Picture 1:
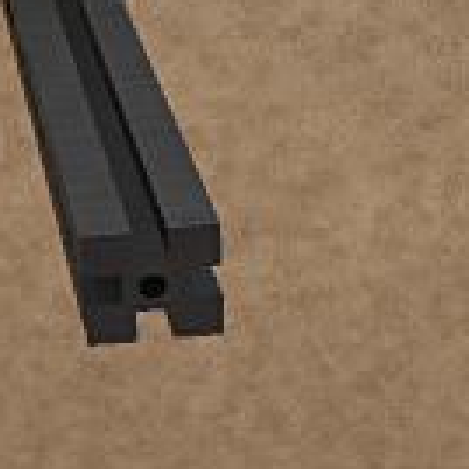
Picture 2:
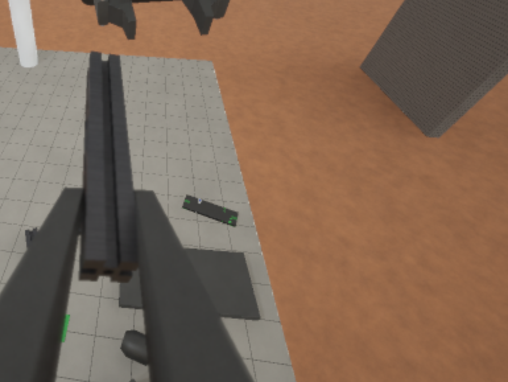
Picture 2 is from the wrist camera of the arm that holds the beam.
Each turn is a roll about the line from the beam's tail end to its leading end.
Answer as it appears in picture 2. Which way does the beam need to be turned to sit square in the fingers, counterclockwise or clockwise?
counterclockwise
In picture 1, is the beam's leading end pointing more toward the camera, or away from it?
toward
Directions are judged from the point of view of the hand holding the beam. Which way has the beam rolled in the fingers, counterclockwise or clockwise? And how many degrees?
10° clockwise
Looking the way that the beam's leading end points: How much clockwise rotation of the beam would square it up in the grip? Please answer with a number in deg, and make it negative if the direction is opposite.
-10
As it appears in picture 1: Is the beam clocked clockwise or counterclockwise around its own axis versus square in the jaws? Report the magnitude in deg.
10° counterclockwise
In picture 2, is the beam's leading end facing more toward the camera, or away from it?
away
